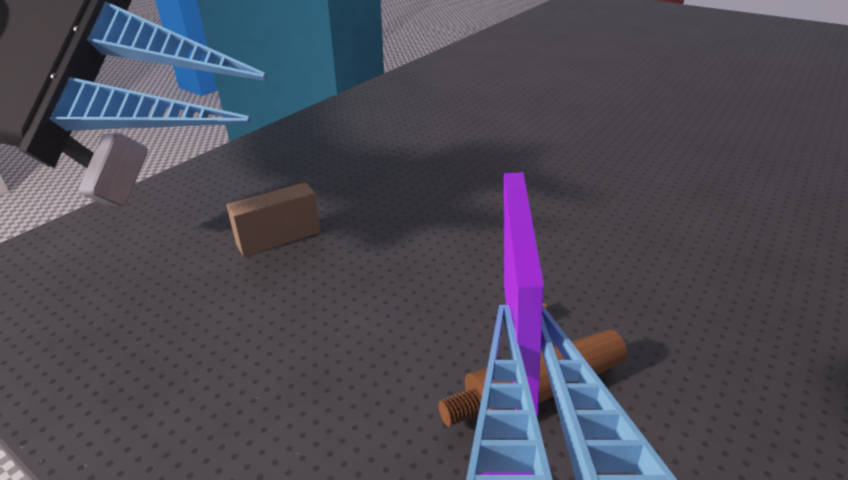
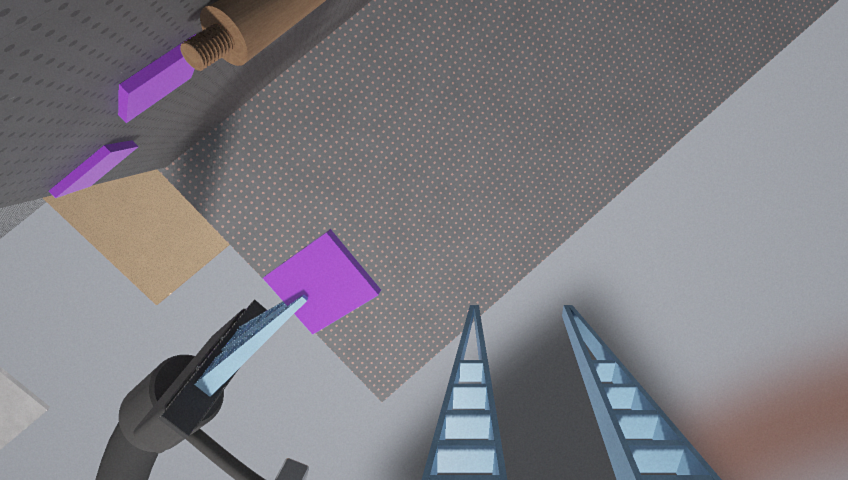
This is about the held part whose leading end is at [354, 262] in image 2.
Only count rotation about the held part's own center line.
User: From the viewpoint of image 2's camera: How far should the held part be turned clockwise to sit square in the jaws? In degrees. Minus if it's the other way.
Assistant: -5
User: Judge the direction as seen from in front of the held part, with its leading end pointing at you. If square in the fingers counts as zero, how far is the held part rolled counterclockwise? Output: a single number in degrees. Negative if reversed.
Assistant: -5
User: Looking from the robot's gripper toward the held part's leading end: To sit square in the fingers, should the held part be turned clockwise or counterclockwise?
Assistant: Clockwise
